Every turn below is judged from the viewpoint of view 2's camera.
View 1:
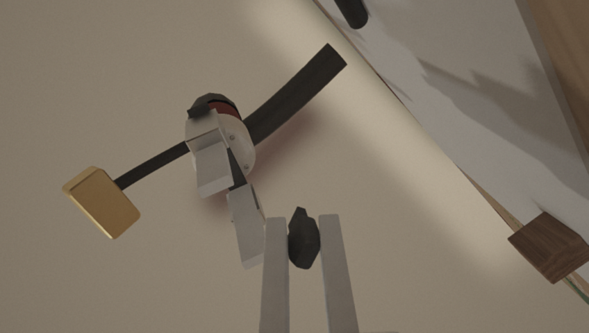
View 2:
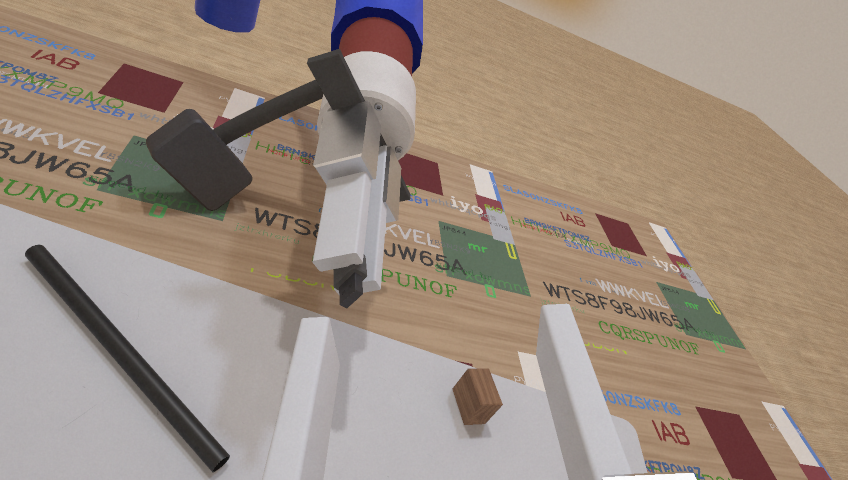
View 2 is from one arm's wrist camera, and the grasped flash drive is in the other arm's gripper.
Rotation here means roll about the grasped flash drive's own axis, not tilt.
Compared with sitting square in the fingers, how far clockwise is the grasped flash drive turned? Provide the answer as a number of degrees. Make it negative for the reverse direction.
-27
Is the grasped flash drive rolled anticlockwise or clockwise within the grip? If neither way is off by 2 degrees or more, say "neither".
Anticlockwise
